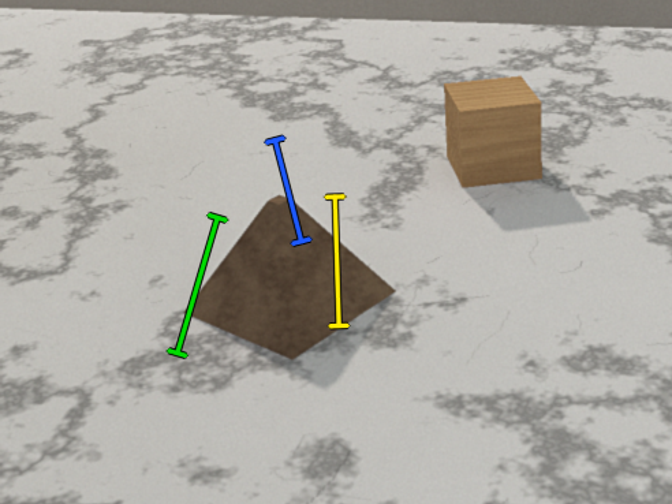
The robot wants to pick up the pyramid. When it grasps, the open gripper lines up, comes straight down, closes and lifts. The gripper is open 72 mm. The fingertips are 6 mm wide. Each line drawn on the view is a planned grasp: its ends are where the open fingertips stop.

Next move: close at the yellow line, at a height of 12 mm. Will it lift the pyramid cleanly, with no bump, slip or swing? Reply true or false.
false
